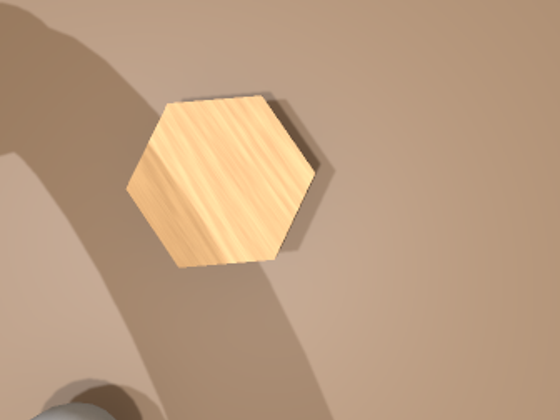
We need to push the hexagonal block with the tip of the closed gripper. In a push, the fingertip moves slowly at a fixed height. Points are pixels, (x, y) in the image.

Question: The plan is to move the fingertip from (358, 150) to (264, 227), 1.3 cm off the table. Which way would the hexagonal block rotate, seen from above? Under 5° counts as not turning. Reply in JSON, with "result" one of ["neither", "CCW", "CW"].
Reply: {"result": "CW"}
